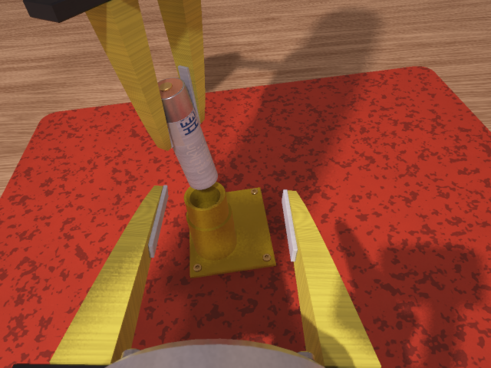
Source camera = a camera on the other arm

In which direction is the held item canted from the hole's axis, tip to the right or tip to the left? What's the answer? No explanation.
Right

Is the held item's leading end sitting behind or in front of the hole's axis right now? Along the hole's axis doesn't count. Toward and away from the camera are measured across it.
In front

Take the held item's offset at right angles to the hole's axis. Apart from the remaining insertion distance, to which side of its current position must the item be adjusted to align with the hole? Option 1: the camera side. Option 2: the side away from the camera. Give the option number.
2
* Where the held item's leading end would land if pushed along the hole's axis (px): (207, 195)
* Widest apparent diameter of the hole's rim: 31 px
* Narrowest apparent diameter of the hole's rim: 22 px
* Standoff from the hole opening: 0.0149 m
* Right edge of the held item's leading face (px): (217, 174)
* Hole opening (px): (204, 194)
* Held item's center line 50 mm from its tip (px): (176, 112)
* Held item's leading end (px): (203, 178)
